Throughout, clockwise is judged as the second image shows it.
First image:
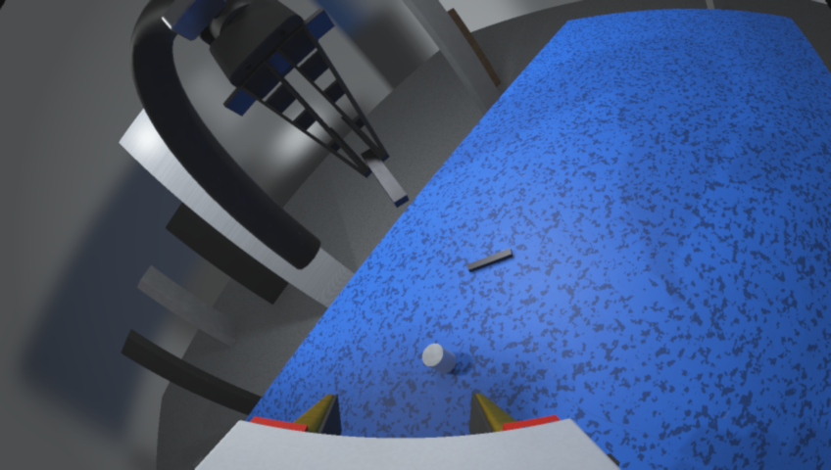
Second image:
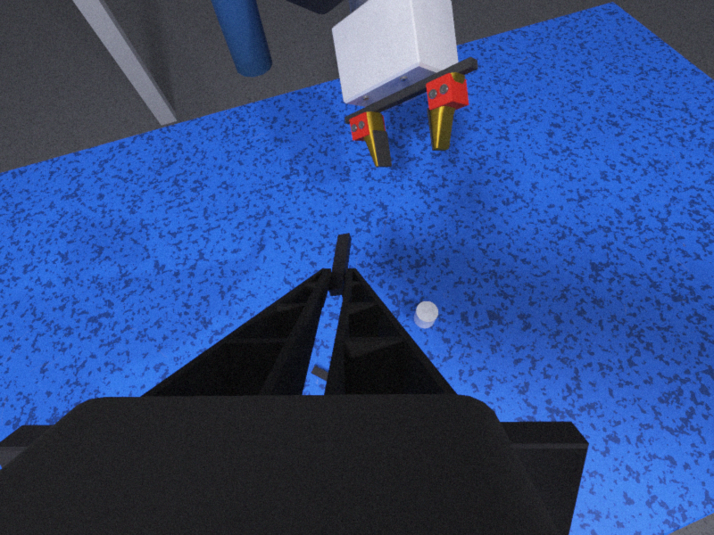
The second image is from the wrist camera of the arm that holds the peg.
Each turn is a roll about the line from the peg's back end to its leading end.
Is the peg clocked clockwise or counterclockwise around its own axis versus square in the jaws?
counterclockwise

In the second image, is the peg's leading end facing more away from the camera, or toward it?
away
